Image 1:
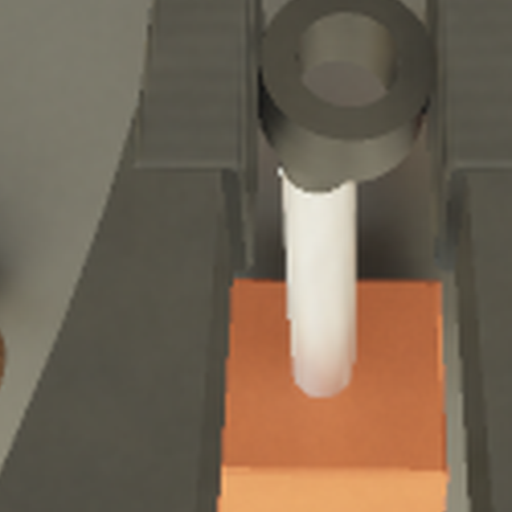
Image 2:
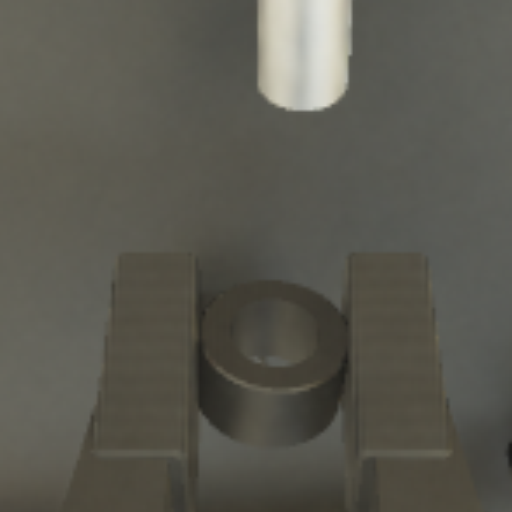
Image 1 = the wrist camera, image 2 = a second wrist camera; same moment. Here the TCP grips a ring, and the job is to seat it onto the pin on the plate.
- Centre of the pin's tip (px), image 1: x=318, y=160
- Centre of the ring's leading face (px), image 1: x=340, y=105
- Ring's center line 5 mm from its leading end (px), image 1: x=344, y=79
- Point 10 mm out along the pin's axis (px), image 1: x=317, y=109
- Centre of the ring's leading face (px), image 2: x=275, y=331
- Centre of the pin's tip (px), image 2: x=302, y=80
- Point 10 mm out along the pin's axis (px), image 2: x=300, y=156
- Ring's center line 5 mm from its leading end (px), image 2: x=271, y=364
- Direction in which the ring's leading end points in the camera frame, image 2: [0.08, -0.79, -0.60]
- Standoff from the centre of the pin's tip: 25.8 mm
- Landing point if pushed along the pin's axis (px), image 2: x=276, y=153
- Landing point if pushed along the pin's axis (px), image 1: x=340, y=241
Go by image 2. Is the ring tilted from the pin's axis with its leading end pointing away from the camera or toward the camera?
Away
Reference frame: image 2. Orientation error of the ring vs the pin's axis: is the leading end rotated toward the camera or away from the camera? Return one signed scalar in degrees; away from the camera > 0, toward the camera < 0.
6
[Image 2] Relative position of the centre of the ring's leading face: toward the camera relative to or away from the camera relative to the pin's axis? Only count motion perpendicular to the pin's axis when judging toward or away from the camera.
Toward
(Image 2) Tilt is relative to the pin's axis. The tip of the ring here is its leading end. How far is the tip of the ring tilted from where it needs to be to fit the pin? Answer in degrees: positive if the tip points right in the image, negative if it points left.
+4°
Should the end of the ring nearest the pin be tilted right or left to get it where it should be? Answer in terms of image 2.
left
